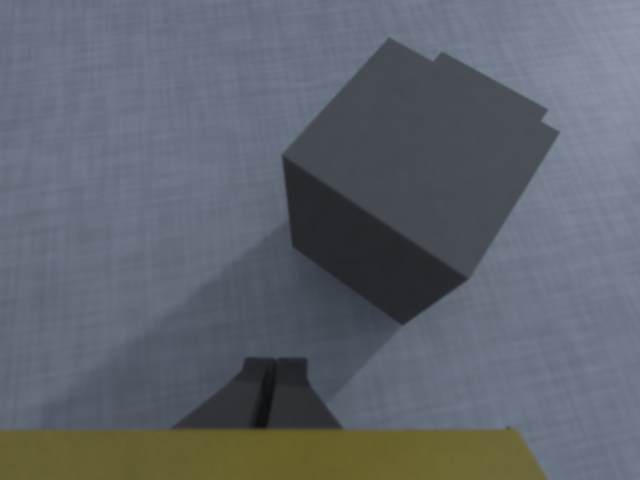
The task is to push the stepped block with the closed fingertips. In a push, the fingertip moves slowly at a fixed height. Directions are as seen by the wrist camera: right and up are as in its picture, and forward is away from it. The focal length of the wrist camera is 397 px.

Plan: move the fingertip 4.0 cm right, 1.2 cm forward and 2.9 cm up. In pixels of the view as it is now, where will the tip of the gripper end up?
[398, 269]

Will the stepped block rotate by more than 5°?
Yes

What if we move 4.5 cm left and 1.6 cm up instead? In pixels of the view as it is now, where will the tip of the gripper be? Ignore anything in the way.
[129, 315]

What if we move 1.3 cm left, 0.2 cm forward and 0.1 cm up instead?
[236, 360]

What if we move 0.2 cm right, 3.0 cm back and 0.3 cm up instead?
[269, 393]
